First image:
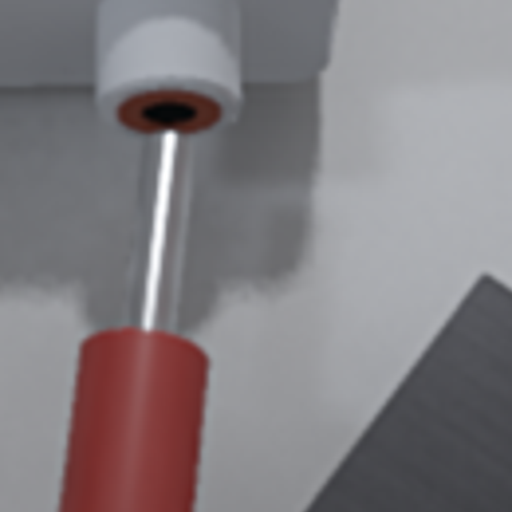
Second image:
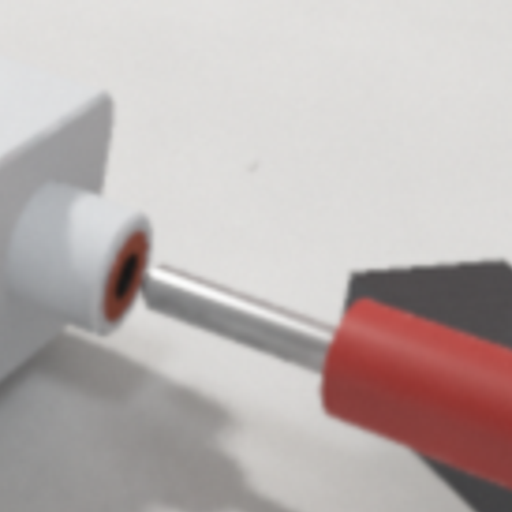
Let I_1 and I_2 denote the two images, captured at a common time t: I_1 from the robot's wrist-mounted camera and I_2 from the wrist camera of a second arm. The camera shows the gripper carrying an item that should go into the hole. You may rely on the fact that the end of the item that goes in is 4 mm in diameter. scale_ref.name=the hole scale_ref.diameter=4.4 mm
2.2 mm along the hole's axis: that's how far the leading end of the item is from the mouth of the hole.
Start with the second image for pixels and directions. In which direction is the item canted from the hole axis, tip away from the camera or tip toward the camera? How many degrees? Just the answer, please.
8° away
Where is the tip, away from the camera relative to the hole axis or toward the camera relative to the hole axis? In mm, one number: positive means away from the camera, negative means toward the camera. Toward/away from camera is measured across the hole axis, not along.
0.0
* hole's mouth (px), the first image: (169, 112)
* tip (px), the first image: (170, 139)
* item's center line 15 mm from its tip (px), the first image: (148, 318)
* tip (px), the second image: (150, 284)
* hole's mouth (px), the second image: (125, 276)
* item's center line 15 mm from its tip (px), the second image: (314, 345)
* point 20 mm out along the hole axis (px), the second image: (354, 364)
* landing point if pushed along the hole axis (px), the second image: (126, 275)
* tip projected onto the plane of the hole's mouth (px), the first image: (169, 112)
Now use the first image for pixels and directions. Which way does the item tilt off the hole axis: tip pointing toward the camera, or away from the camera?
away
